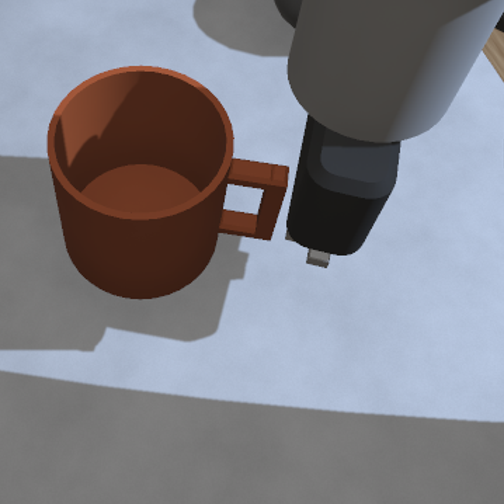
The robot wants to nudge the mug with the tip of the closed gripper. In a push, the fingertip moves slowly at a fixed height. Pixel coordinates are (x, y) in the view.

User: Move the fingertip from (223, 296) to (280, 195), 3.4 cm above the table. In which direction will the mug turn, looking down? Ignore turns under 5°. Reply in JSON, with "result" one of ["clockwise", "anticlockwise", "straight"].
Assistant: {"result": "anticlockwise"}
